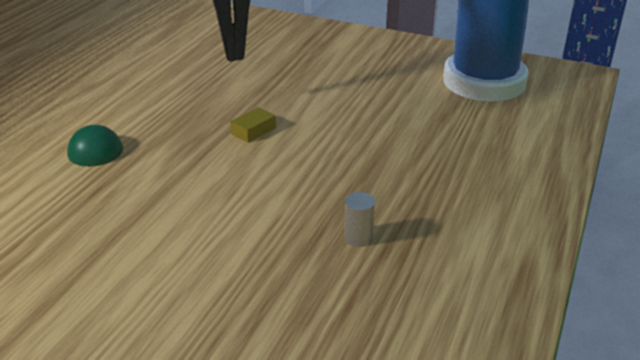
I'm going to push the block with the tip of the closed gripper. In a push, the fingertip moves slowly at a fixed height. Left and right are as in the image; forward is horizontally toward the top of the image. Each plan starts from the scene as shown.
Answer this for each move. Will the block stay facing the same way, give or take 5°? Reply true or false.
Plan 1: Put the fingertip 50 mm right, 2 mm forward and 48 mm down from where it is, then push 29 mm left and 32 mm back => false
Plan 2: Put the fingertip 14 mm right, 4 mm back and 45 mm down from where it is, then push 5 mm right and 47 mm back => false
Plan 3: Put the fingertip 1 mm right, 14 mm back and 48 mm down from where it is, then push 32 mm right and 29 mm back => false
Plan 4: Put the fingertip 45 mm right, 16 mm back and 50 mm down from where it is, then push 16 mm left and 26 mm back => false
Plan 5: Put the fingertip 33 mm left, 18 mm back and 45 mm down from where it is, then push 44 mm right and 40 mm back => false
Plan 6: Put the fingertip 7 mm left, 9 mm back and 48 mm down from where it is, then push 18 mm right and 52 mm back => false
